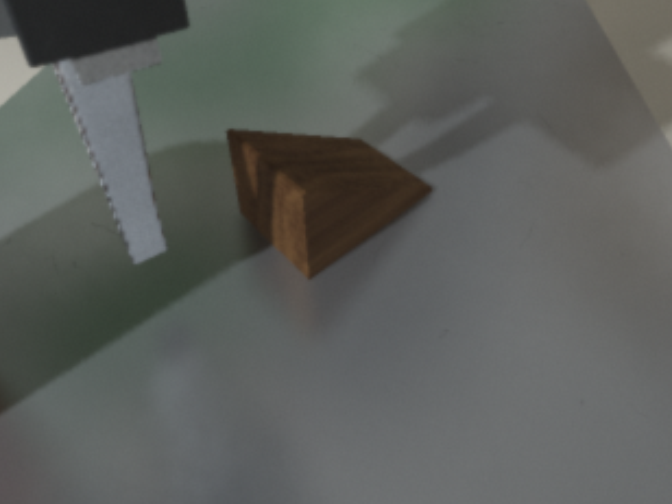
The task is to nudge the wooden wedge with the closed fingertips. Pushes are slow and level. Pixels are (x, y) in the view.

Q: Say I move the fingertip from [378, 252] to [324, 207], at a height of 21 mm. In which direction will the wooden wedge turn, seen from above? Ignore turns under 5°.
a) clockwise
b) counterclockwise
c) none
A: a
